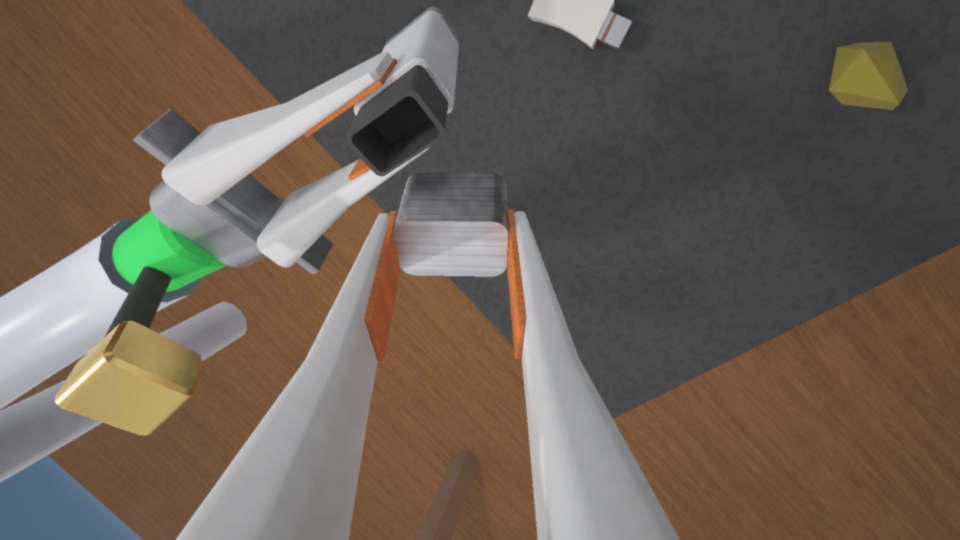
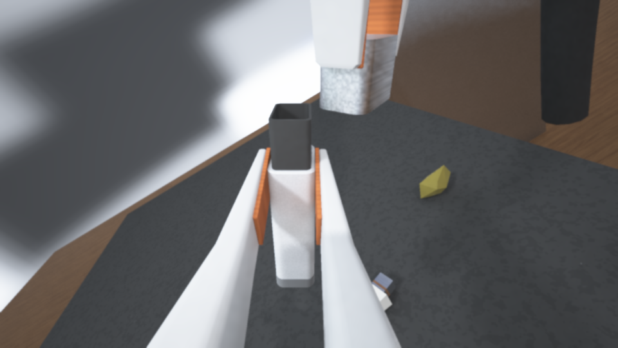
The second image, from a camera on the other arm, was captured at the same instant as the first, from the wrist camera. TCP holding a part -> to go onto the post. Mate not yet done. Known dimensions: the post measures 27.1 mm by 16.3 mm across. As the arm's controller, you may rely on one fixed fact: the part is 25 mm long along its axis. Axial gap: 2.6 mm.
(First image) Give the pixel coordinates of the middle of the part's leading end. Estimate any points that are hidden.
[457, 200]

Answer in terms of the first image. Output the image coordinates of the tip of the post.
[395, 136]

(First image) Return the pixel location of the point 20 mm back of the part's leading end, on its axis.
[452, 239]

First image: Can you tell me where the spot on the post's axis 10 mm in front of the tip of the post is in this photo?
[390, 153]

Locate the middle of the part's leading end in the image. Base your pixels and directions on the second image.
[356, 102]

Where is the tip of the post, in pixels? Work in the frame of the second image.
[291, 110]

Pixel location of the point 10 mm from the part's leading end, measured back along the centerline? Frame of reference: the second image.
[357, 77]

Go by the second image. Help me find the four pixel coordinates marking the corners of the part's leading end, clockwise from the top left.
[315, 108], [349, 91], [392, 97], [364, 117]

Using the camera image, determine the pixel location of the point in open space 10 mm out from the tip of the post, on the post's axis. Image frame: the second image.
[290, 85]

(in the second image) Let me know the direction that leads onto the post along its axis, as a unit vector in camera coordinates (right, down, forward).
[0.00, 0.88, 0.48]

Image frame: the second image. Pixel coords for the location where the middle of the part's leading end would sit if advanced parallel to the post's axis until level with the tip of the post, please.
[355, 108]

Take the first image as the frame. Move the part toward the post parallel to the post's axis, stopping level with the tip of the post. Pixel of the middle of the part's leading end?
[457, 195]

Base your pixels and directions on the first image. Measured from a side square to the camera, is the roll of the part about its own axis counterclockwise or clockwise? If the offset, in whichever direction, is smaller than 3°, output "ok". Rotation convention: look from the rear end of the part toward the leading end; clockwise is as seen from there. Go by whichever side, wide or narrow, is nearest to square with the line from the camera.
Counterclockwise

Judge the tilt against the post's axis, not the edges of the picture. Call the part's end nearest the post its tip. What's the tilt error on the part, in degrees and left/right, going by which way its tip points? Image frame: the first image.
2.2° right

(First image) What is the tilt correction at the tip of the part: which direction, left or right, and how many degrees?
Left, 2.2°

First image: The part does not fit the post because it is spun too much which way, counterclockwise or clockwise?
clockwise

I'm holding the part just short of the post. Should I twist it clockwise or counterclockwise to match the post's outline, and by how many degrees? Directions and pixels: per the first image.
Counterclockwise, 32.9 degrees.

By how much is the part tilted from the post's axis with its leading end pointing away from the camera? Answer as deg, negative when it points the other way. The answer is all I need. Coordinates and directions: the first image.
-1.0

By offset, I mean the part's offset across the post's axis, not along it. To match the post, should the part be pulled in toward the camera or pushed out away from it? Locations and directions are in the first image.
Pulled in

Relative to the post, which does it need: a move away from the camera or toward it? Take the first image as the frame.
toward
